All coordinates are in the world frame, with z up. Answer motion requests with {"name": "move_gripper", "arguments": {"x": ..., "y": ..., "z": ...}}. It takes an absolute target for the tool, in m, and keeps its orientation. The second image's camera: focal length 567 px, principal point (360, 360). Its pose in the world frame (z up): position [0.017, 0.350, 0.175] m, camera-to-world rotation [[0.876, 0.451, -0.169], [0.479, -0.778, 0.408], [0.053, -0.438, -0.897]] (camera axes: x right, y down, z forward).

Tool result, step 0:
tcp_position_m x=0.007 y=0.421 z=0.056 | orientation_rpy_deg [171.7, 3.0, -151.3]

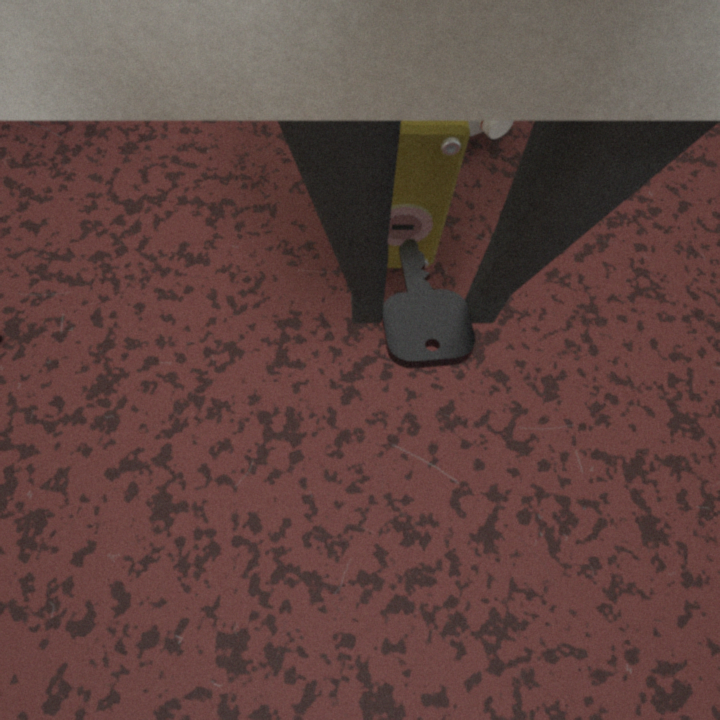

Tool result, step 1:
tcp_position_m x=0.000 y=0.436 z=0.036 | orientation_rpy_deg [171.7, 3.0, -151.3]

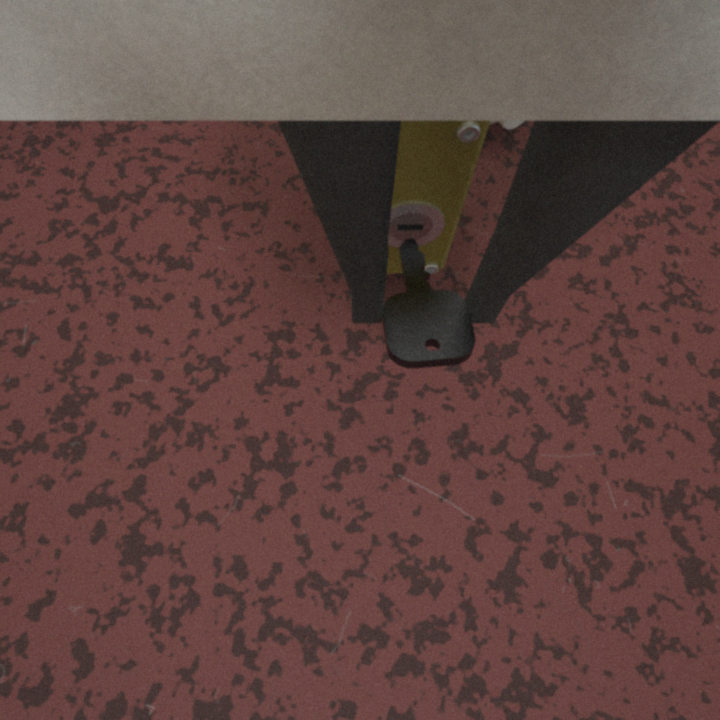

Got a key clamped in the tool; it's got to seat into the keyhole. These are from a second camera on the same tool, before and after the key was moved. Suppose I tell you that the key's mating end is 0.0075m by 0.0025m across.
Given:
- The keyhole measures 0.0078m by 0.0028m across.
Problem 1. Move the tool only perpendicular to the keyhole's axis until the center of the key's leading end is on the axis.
{"name": "move_gripper", "arguments": {"x": 0.000, "y": 0.436, "z": 0.040}}
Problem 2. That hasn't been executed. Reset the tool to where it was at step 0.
{"name": "move_gripper", "arguments": {"x": 0.007, "y": 0.421, "z": 0.056}}
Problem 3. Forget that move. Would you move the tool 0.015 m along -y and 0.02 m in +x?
{"name": "move_gripper", "arguments": {"x": 0.020, "y": 0.421, "z": 0.036}}
